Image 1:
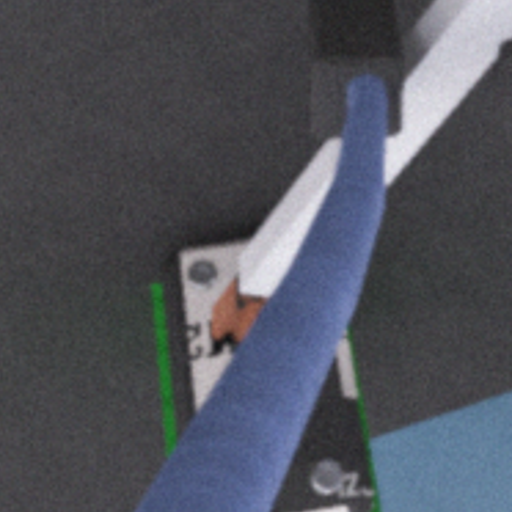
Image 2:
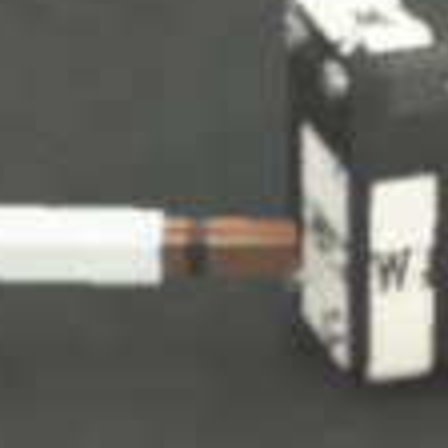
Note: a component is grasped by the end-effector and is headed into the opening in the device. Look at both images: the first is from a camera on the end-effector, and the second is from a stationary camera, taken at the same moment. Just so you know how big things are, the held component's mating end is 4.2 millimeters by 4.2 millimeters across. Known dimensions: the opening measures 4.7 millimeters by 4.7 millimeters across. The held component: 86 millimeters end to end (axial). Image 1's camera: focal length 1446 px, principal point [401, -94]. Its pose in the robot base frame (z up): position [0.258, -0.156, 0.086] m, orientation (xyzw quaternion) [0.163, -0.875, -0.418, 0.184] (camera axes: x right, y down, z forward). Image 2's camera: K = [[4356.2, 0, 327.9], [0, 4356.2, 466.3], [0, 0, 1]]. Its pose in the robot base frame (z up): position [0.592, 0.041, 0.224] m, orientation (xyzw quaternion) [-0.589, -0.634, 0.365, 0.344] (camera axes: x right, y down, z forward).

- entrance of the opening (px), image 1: [228, 334]
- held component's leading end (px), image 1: [226, 324]
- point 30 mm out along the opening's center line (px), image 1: [217, 238]
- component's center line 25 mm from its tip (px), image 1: [296, 237]
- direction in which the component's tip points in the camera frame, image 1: [-0.41, 0.60, 0.69]
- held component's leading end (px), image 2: [295, 249]
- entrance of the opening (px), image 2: [330, 245]
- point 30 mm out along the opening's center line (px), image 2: [55, 287]
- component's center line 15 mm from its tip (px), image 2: [152, 246]
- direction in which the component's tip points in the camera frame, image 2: [1.00, 0.02, -0.03]
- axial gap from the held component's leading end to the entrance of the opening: 4 mm
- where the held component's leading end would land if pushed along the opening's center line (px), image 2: [330, 244]
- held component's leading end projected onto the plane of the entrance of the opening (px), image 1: [228, 335]
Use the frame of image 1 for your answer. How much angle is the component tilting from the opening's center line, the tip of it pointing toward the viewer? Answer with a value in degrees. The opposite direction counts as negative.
0
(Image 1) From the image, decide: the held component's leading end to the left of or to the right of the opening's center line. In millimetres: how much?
0 mm
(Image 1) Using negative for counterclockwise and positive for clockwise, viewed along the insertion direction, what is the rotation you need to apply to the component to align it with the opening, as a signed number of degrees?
-8°
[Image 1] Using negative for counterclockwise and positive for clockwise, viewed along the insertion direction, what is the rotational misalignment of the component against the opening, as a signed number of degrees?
+8°
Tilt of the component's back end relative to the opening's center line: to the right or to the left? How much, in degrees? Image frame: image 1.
right, 21°
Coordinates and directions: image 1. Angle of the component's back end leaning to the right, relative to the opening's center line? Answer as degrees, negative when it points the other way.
21
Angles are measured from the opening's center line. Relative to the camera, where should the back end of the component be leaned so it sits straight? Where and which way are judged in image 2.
Toward the camera
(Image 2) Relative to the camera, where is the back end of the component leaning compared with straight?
Away from the camera
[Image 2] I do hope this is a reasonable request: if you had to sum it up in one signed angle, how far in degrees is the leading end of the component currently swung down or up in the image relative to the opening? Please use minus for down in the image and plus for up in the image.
-10°
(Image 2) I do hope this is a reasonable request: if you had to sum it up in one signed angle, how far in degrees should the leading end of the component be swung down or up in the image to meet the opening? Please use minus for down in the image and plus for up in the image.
+10°
